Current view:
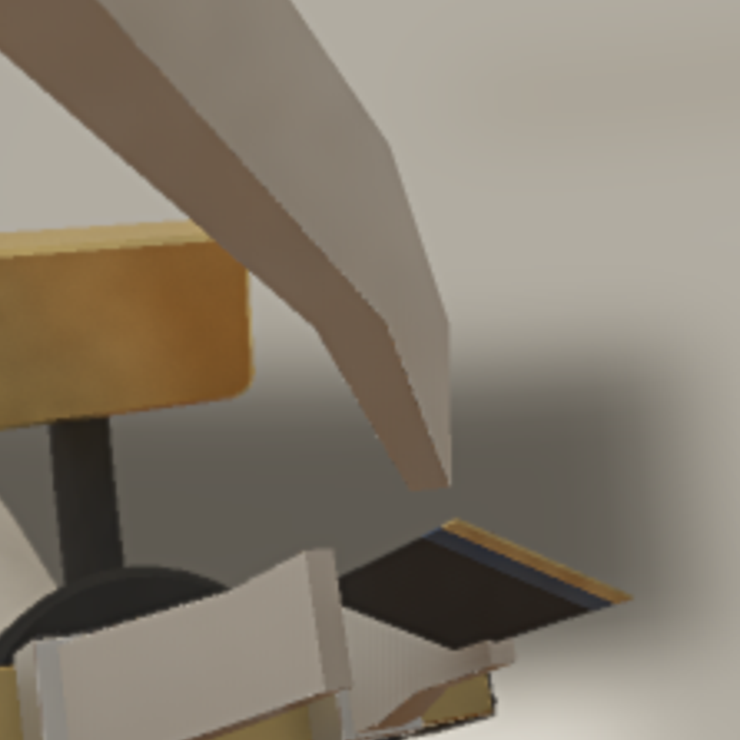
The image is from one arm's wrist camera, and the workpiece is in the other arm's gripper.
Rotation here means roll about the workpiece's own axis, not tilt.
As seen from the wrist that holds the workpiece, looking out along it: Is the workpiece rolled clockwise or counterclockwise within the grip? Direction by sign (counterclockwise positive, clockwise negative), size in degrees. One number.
+28
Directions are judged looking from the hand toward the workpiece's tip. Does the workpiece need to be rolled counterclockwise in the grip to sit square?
No
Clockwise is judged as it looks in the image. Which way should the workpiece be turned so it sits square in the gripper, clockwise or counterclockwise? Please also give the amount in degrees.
28° counterclockwise
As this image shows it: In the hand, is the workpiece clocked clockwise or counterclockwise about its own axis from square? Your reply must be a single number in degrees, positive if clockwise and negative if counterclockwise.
+28
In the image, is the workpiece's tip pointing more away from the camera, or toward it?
Toward
